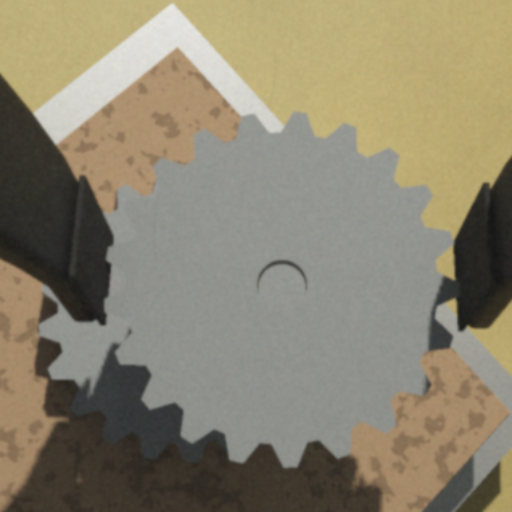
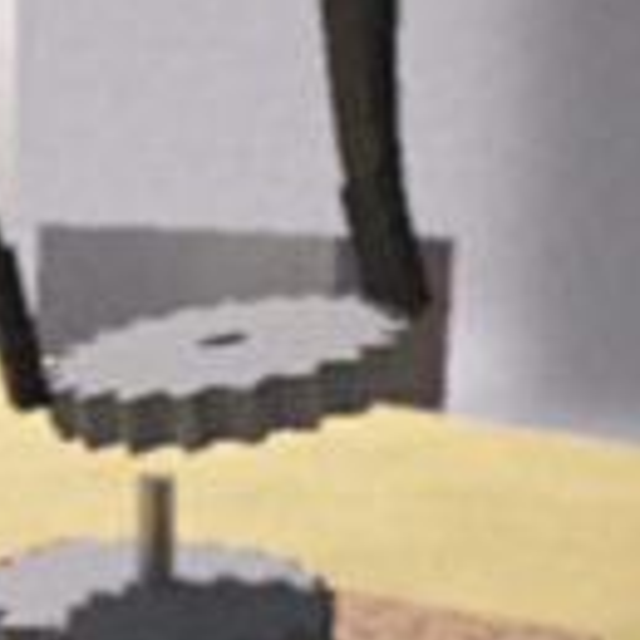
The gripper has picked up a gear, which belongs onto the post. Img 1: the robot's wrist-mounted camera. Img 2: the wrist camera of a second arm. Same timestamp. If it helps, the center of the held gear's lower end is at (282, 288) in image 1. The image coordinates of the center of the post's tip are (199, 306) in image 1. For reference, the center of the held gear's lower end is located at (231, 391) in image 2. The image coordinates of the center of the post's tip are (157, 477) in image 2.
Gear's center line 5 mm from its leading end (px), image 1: (282, 285)
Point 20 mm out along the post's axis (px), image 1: (217, 295)
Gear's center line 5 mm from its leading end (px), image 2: (226, 358)
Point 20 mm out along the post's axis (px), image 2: (160, 336)
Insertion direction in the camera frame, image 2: [-0.01, 0.97, 0.25]
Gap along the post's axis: 12 mm
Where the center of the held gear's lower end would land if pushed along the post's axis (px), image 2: (228, 470)
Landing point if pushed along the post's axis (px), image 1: (267, 295)
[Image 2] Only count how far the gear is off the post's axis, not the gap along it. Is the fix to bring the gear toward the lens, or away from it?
Toward the lens, 6 mm.
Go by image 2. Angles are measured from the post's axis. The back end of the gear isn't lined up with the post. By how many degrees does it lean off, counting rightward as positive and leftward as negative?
-11°
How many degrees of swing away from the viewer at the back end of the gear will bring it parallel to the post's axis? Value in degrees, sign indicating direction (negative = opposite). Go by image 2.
6
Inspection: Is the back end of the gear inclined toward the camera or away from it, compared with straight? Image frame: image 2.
The back end is inclined 6° toward the camera.
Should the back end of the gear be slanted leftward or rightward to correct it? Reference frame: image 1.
It should be slanted rightward.
